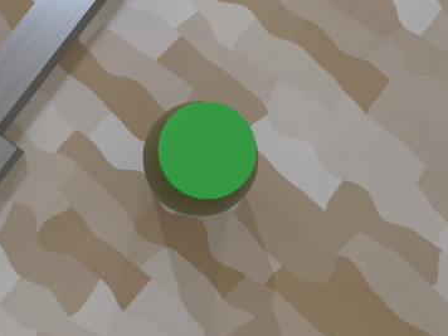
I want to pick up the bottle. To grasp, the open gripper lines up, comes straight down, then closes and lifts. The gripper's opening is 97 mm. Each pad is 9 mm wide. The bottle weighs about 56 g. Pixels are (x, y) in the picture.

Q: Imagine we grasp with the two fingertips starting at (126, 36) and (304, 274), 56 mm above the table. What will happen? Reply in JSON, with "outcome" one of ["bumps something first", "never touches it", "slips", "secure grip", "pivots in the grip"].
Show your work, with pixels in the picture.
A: Way in: clear.
The fingers overlap it by 22 mm from their tips.
Width at the pads: 35 mm
Once gripped, the pads press on it about 25° from head-on.
Weight: about 56 g
Center of mass: (196, 162), 4 mm horizontally from the middle of where it's gripped
The pads can hold that.
Answer: {"outcome": "secure grip"}
